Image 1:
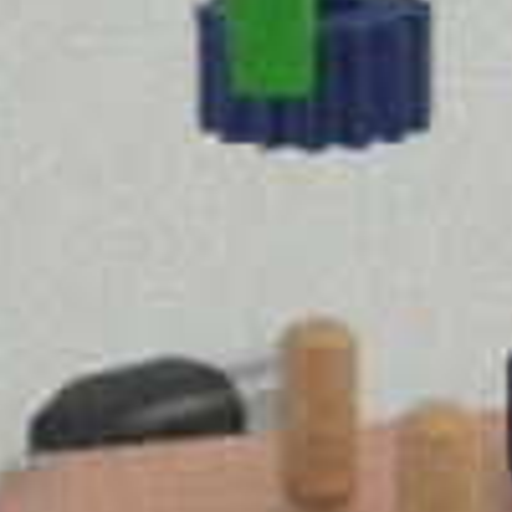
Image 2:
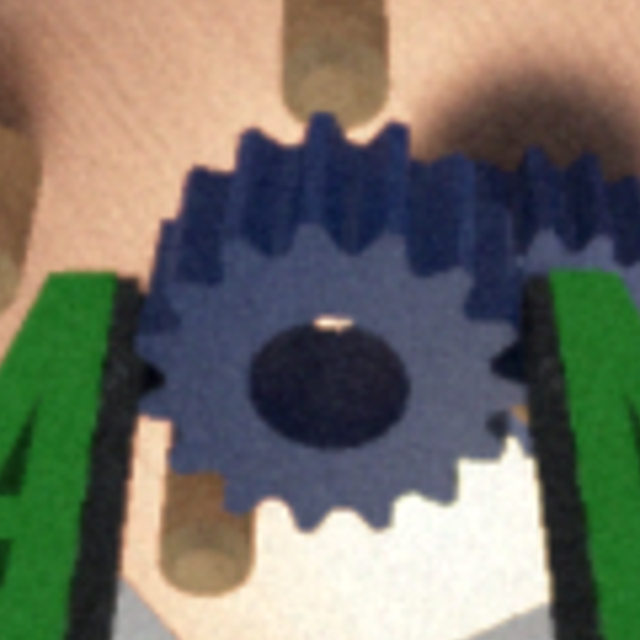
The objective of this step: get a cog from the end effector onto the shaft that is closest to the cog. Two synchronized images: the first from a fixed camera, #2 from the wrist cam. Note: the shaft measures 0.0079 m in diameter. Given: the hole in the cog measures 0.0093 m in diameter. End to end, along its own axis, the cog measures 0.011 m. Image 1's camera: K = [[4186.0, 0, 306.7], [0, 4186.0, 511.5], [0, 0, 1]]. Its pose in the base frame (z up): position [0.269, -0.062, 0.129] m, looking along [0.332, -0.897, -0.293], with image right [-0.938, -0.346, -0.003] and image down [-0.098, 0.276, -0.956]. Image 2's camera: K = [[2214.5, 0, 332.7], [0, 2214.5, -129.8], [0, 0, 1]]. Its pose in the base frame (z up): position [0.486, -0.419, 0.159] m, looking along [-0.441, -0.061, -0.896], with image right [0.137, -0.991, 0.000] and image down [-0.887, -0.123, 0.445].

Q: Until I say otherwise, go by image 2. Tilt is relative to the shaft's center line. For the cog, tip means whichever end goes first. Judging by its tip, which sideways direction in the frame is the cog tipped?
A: Right
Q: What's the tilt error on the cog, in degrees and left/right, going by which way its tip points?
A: 3° right
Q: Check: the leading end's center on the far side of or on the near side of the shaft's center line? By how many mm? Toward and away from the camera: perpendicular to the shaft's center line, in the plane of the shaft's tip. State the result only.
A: 0.4 mm to the near side
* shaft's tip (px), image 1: x=318, y=324
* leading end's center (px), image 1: x=315, y=122
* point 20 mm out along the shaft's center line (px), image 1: x=318, y=121
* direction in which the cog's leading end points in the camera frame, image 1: [0.01, 0.94, 0.34]
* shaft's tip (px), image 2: x=334, y=97
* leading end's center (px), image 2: x=337, y=265
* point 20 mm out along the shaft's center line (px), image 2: x=335, y=272
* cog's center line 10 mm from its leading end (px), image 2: x=329, y=371
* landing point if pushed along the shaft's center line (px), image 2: x=337, y=93
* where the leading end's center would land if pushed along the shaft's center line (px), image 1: x=315, y=324
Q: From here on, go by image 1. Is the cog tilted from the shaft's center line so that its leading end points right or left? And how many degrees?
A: 1 degree right
